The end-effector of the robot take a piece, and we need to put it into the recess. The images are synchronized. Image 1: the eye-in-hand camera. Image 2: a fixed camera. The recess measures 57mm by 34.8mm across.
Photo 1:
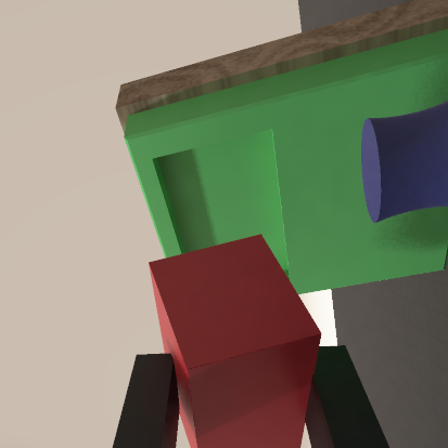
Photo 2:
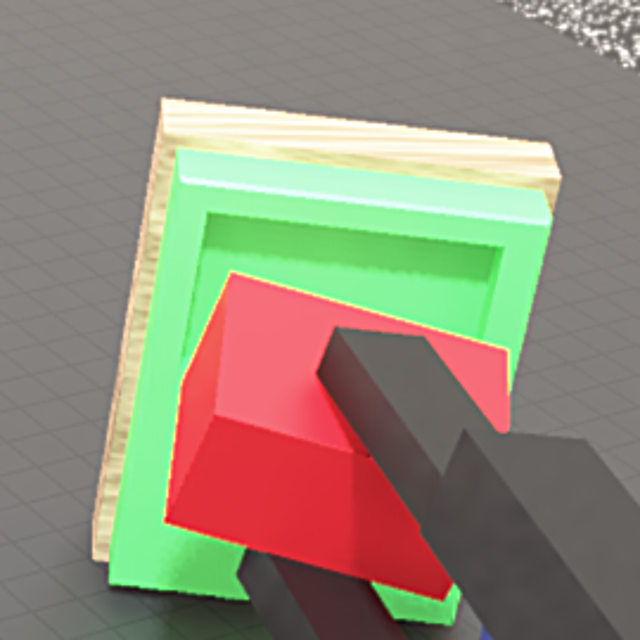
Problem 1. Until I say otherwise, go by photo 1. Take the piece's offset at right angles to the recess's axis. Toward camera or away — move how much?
5 mm toward the camera.
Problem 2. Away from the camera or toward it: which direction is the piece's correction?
Toward the camera.
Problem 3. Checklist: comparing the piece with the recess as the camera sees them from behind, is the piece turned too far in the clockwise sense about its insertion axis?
Yes
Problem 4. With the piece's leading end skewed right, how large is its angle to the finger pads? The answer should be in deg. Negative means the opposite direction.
-16
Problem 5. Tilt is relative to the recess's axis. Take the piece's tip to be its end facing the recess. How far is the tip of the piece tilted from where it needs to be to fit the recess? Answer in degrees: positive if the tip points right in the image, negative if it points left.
-16°
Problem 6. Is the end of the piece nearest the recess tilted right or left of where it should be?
left
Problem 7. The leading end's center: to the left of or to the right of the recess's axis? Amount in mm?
Left, 6 mm
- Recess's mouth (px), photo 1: (228, 228)
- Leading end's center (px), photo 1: (209, 320)
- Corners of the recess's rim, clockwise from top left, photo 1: (152, 158), (272, 128), (290, 284), (196, 301)
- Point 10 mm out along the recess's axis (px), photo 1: (229, 246)
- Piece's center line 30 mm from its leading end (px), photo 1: (244, 399)
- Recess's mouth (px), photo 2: (338, 309)
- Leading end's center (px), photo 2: (341, 366)
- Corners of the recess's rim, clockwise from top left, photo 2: (206, 211), (504, 246), (467, 404), (178, 369)
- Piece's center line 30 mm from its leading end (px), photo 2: (333, 484)
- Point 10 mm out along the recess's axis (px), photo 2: (342, 333)
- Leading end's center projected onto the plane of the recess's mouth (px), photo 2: (327, 274)
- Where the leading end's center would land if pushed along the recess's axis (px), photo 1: (209, 241)
